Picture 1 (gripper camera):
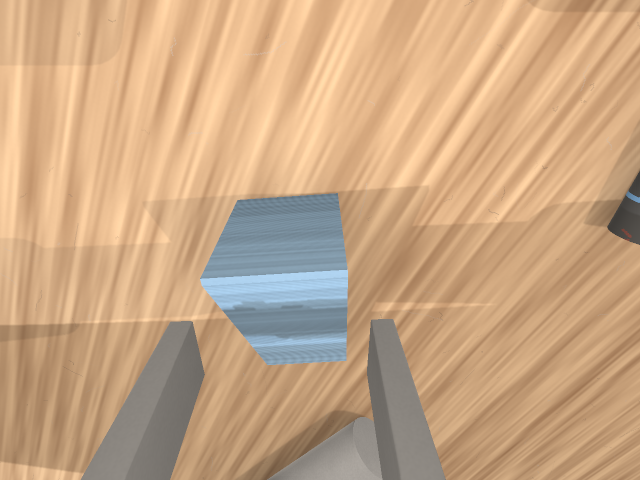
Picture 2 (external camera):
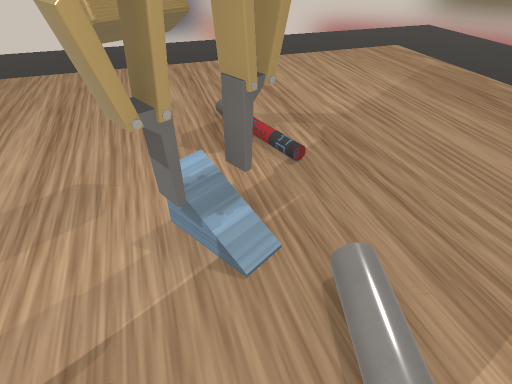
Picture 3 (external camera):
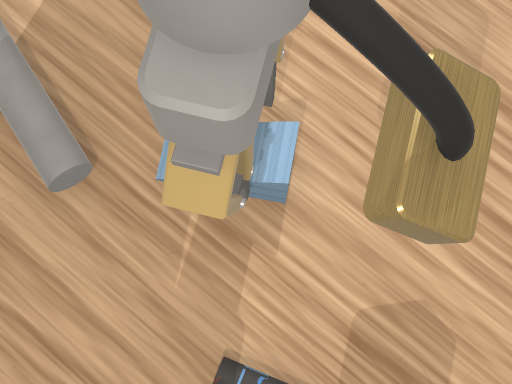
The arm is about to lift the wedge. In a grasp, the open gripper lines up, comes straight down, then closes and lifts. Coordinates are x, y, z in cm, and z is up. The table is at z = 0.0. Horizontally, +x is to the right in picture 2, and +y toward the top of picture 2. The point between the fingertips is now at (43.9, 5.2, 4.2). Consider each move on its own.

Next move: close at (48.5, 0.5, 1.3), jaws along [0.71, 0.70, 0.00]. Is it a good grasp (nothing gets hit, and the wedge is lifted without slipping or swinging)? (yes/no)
no

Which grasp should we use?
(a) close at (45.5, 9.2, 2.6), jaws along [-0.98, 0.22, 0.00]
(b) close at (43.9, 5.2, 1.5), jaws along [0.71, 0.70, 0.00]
(b)

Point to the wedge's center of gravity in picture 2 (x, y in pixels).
(211, 209)
